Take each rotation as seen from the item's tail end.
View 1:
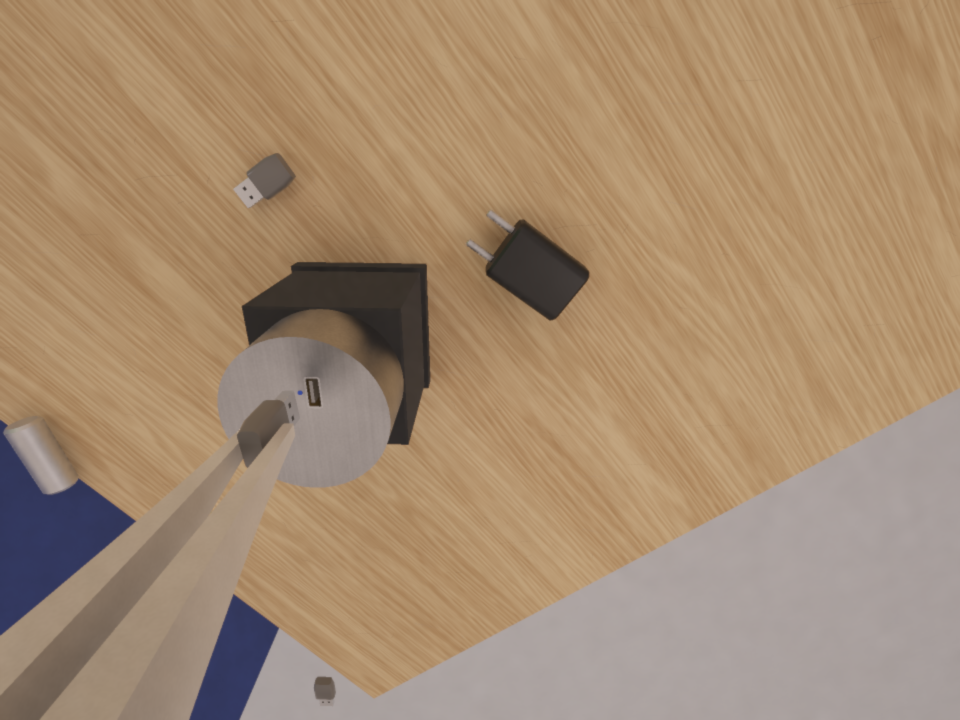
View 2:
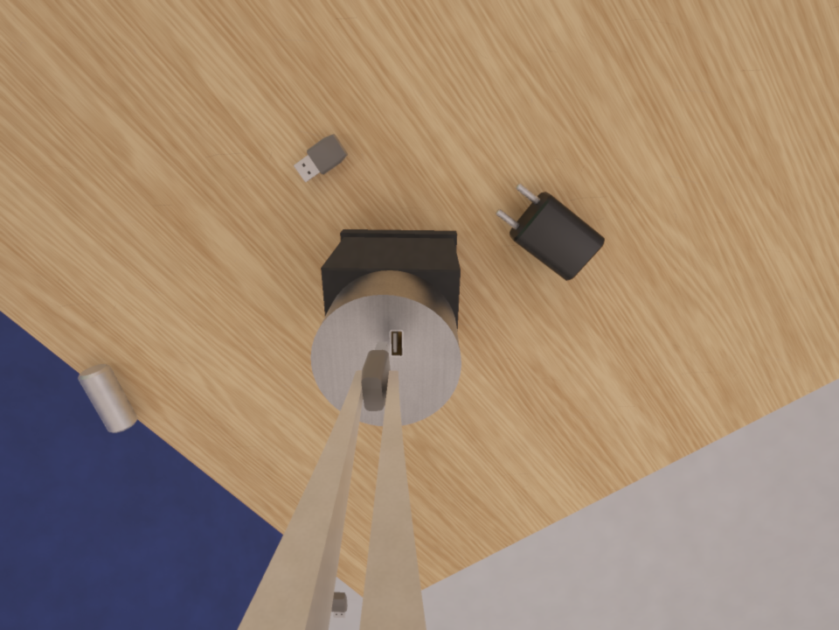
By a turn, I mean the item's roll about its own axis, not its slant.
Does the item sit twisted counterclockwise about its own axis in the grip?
yes
